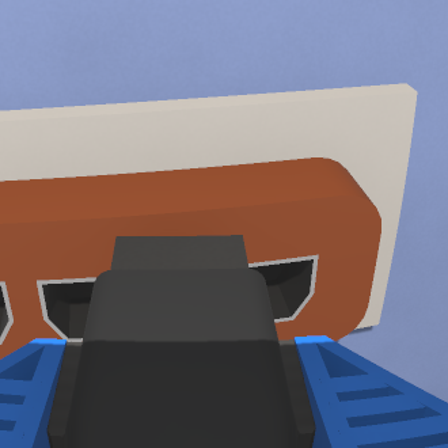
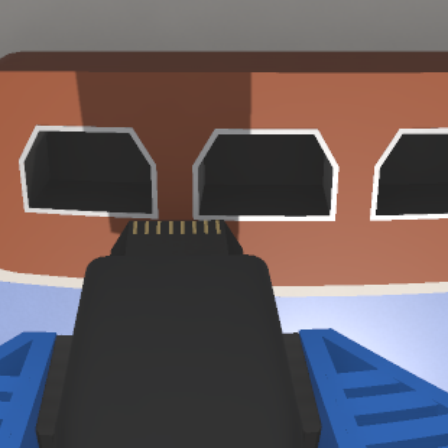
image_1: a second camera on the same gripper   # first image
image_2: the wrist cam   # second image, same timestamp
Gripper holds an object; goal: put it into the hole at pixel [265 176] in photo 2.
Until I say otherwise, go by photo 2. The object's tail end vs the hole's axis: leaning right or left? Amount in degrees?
7.0 deg right
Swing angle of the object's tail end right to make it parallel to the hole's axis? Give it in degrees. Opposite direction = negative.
-7.0
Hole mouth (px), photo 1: (104, 309)
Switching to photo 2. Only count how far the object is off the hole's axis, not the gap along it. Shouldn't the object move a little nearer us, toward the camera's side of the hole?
Yes
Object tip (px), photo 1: (179, 269)
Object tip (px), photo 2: (176, 255)
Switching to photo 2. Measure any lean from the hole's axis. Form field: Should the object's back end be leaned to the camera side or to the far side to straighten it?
The back end should be leaned 3.0° to the camera side.
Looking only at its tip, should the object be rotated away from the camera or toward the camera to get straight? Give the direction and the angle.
Away from the camera, 3.0°
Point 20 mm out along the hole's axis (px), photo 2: (267, 240)
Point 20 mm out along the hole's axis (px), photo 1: (107, 394)
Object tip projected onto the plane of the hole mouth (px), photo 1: (176, 252)
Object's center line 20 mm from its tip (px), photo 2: (177, 342)
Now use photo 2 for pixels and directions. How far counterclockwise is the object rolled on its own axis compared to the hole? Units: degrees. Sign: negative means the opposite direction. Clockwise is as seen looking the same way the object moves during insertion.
-1.0
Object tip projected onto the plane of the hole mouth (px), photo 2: (180, 241)
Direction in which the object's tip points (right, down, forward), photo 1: [0.00, -0.28, 0.96]
